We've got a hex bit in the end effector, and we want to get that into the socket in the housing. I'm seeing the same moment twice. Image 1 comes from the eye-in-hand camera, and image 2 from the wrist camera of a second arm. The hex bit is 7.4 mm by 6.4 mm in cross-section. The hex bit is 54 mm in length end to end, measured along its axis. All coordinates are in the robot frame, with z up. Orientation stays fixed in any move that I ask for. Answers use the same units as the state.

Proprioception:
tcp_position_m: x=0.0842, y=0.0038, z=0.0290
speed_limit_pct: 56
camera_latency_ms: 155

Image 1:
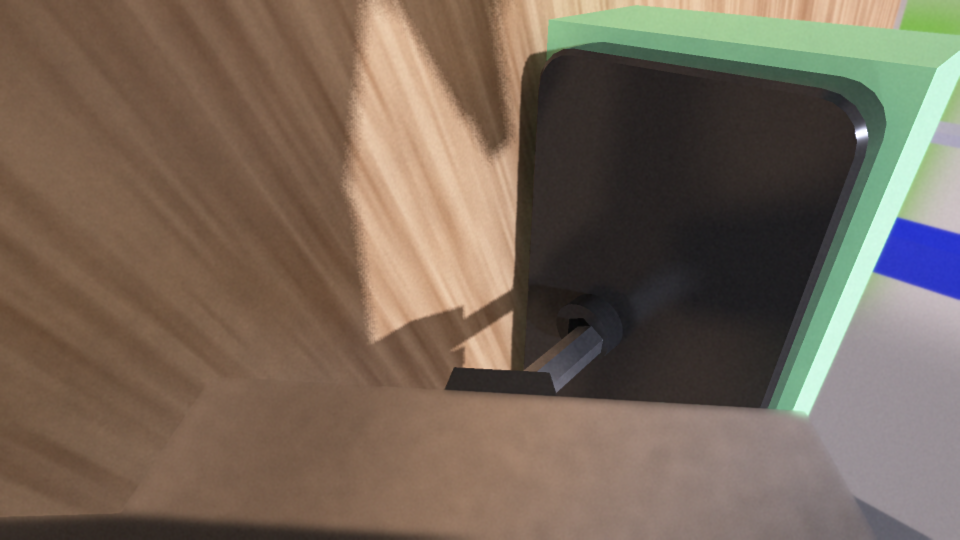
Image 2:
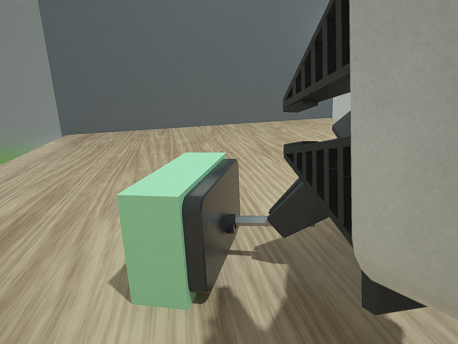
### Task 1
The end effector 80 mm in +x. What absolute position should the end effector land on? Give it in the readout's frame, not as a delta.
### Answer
x=0.1642, y=0.0038, z=0.0290
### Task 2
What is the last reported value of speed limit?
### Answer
56%
